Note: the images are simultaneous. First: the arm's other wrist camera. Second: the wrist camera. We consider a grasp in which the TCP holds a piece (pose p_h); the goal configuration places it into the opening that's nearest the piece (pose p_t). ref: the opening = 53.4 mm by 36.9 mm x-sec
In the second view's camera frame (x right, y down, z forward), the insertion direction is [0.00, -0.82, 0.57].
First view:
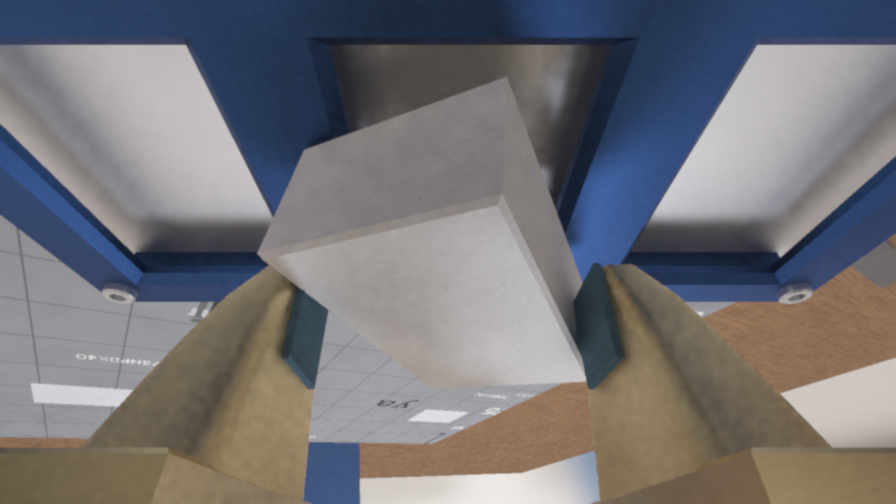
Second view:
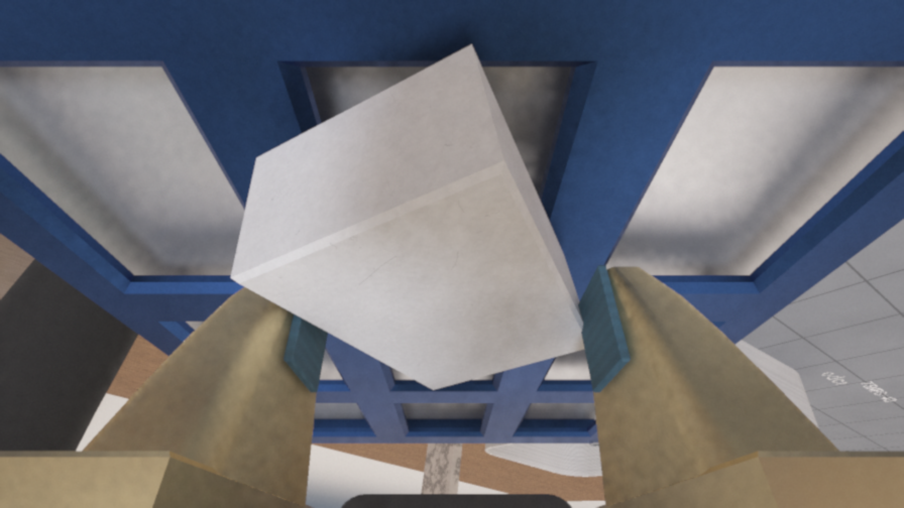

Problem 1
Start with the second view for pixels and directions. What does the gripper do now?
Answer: Tilt the piece's rear end 6° left, pivoting on its leading end. Twist it 26° clockwise, as seen from its rear end. Move the piece 3 mm away from the camera. Then push it straight in.

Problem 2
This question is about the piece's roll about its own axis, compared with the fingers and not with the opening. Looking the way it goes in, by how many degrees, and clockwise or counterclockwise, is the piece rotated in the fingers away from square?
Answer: It's rotated 26° counterclockwise away from square.

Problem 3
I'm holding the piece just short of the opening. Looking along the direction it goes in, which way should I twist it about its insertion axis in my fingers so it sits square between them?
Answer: Clockwise
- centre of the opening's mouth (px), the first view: (463, 199)
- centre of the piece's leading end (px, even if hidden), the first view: (463, 224)
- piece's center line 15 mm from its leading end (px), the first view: (456, 295)
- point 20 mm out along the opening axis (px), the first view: (467, 296)
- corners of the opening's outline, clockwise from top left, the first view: (326, 53), (618, 53), (538, 280), (379, 280)
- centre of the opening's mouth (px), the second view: (440, 212)
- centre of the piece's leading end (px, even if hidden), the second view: (439, 212)
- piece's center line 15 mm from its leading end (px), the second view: (449, 285)
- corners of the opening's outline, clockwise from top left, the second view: (297, 75), (578, 75), (520, 289), (363, 289)
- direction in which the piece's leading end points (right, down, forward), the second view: [-0.11, -0.81, 0.57]
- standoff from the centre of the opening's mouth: 3 mm
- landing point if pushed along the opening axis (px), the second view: (439, 200)
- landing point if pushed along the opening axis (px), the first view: (463, 212)

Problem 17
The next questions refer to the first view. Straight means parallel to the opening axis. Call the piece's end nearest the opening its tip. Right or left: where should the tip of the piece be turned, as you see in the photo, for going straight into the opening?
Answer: left

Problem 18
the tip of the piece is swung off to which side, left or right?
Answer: right
